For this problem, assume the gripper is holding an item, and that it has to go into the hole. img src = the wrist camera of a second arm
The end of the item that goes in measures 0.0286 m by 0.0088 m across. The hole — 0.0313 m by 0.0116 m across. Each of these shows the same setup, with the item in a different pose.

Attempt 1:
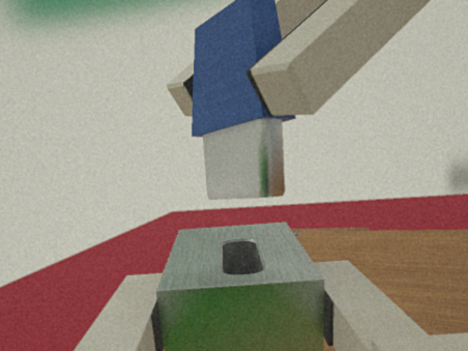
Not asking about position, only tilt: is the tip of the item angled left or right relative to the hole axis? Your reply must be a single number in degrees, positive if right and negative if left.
0

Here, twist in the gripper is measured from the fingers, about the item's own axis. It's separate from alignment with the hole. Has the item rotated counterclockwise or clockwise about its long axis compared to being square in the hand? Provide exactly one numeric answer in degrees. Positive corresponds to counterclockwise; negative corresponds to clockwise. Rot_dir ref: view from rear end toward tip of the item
6

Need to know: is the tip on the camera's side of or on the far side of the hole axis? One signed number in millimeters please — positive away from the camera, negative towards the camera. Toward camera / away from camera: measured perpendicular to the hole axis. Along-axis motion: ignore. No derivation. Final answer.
-1.4

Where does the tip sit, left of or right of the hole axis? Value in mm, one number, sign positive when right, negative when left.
1.8

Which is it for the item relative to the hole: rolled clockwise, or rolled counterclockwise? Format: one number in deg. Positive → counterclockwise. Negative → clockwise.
38
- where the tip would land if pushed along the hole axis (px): (246, 255)

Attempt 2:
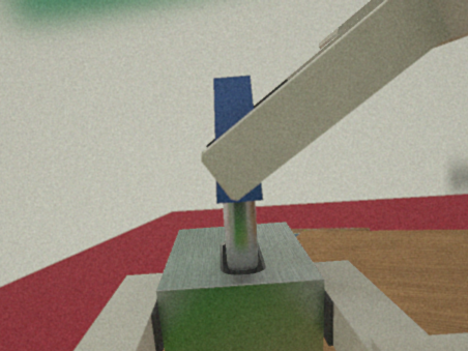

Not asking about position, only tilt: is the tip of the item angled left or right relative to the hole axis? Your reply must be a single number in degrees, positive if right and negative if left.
0

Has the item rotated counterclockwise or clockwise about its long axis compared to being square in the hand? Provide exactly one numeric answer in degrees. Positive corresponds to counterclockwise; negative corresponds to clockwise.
0

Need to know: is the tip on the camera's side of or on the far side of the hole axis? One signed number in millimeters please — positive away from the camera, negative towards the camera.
0.0

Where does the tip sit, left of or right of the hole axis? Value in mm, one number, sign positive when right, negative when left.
0.0

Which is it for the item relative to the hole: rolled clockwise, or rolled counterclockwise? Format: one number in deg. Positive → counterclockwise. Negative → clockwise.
0
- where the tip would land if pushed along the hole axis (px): (240, 254)

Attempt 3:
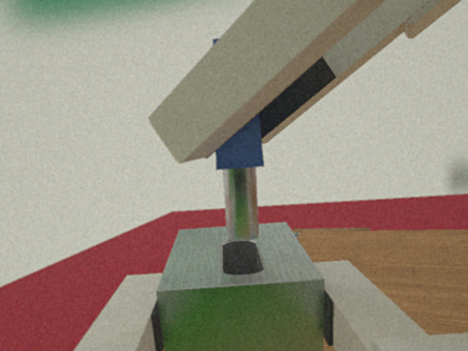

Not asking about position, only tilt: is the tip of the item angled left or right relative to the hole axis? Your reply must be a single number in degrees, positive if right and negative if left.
0

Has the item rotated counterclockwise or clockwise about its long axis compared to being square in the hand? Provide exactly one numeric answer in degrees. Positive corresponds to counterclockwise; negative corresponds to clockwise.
26

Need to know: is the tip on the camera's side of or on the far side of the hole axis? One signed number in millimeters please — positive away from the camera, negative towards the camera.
0.2

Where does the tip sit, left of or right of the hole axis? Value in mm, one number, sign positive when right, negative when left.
0.6

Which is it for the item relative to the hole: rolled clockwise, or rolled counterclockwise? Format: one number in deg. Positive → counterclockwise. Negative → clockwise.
0
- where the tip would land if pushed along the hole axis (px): (242, 254)

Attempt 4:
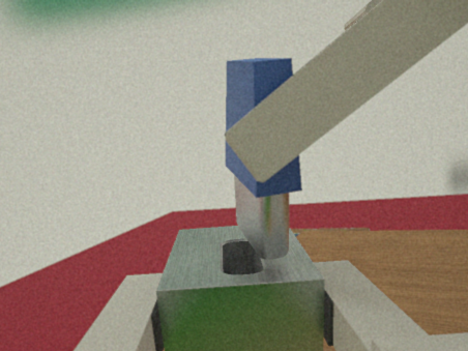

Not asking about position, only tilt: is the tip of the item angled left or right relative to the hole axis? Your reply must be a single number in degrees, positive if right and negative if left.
0

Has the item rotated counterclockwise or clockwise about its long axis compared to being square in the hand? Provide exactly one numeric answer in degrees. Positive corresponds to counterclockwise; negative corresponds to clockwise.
15

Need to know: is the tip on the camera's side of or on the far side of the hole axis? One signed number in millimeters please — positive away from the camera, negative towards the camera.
1.1

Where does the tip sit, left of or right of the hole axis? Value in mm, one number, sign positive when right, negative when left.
6.4

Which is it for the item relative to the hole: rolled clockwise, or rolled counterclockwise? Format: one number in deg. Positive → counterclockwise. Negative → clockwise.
13
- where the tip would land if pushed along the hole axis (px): (261, 252)
